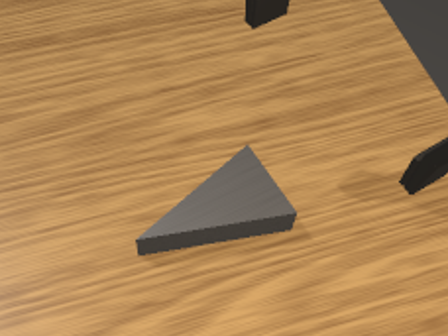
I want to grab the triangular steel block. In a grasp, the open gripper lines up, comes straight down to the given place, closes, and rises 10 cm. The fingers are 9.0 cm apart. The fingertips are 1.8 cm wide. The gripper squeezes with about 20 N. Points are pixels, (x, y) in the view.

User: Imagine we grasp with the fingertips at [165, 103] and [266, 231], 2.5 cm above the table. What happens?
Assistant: The fingers miss it, and close on air.
